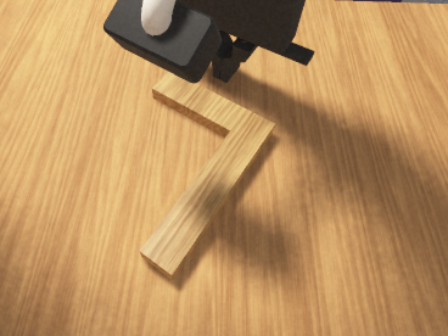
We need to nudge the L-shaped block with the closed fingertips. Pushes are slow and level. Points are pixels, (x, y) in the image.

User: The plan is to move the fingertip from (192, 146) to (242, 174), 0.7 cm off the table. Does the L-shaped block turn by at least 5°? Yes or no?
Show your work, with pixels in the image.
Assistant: In the image, it goes mostly right.
The center of mass is at (207, 152).
The push's line passes through the center of mass.
Pushing right, through the center of mass, slides it with almost no turn.
Answer: No
